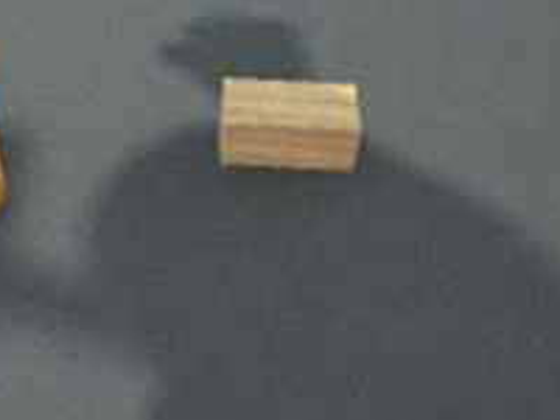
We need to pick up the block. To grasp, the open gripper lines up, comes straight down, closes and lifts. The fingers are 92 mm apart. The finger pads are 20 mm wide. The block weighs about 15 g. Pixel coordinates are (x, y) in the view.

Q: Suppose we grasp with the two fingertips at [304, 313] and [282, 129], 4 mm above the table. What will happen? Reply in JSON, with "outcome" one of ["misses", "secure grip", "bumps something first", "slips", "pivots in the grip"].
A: {"outcome": "bumps something first"}
